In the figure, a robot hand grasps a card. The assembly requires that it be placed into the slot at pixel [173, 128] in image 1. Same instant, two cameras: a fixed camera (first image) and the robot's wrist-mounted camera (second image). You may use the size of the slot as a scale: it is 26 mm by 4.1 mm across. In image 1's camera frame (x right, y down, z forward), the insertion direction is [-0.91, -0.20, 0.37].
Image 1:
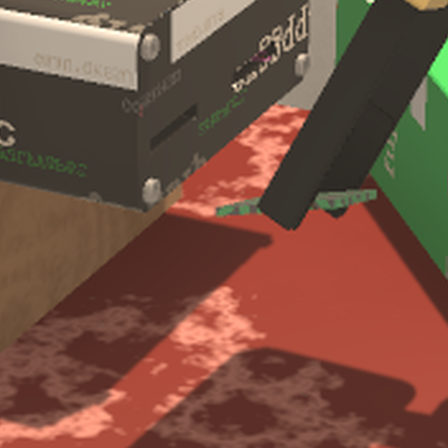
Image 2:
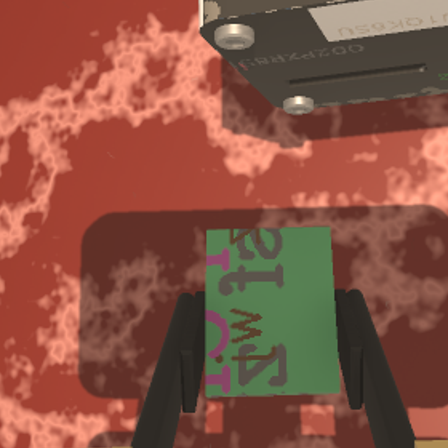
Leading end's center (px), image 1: [235, 207]
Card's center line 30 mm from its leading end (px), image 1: [351, 198]
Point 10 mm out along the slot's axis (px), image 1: [210, 135]
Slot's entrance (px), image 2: [354, 75]
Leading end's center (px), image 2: [268, 229]
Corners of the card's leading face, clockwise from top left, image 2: [206, 229], [330, 225], [329, 230], [207, 233]
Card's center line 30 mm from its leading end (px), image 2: [272, 383]
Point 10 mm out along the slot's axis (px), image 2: [357, 128]
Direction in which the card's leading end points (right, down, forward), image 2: [-0.03, -0.92, 0.40]
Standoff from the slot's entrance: 26.3 mm
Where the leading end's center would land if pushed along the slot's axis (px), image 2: [265, 99]
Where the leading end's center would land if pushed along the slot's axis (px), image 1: [137, 186]

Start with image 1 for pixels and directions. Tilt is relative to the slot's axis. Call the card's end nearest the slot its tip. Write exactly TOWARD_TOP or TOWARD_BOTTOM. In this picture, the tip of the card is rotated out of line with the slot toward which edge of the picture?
TOWARD_BOTTOM

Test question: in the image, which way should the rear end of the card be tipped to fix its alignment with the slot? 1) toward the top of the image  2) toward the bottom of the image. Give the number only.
2

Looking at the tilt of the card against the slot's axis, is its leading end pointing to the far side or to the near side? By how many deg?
Far side, 2°

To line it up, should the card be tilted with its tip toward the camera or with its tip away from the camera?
Tilt it 2° with its tip toward the camera.

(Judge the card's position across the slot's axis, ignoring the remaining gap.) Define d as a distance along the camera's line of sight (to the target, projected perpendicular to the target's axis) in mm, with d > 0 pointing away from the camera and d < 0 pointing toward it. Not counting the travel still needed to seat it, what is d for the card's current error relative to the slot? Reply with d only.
-14.1

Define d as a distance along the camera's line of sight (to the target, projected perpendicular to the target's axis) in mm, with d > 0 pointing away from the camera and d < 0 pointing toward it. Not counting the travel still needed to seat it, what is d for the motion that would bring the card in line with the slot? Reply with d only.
14.1

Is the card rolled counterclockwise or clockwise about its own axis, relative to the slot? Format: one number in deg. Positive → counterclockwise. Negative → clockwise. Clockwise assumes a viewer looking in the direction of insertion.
-17

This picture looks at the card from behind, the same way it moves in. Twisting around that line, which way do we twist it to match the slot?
Counterclockwise.

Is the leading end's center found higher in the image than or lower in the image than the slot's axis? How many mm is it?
Lower, 15.6 mm

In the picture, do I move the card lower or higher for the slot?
Move it higher in the picture.
